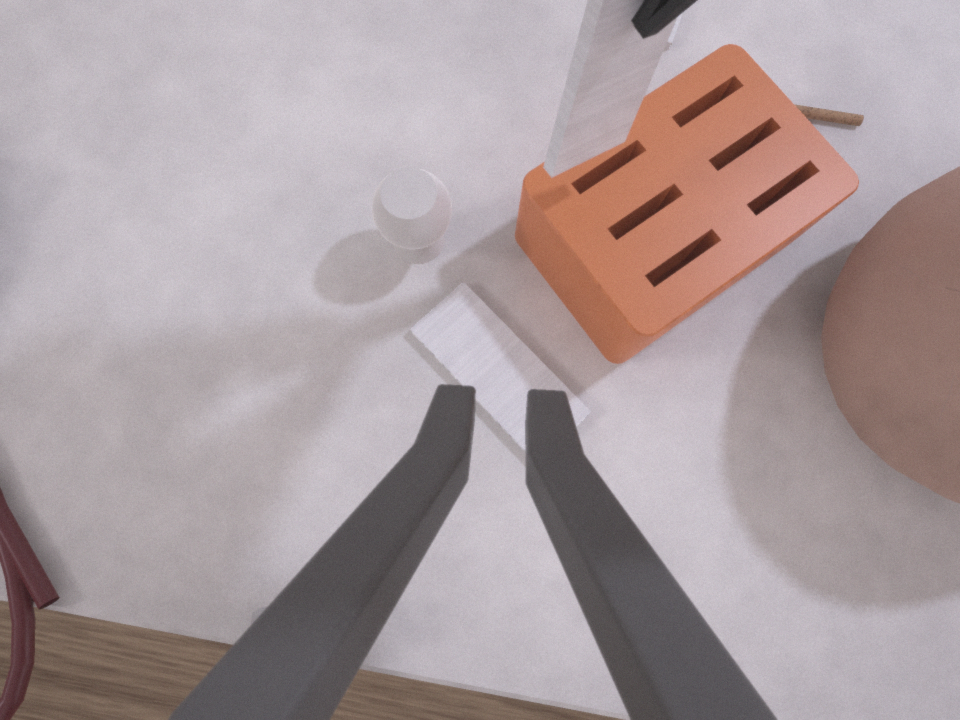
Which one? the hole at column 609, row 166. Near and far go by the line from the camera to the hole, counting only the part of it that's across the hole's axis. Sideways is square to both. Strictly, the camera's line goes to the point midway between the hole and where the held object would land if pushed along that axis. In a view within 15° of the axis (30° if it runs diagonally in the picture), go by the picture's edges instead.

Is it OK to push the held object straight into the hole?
Not yet. Swing the held object's top 11 degrees nearer to the camera, pivoting on its tip. Turn it 3 degrees anticlockwise, as seen from its top. Shift the held object 7.9 mm to the right and 10.6 mm further from the camera. Then slide it straight in.
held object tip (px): (584, 154)
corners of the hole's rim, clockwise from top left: (570, 183), (637, 139), (646, 150), (579, 194)
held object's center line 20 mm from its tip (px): (603, 99)
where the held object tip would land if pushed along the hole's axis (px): (573, 187)
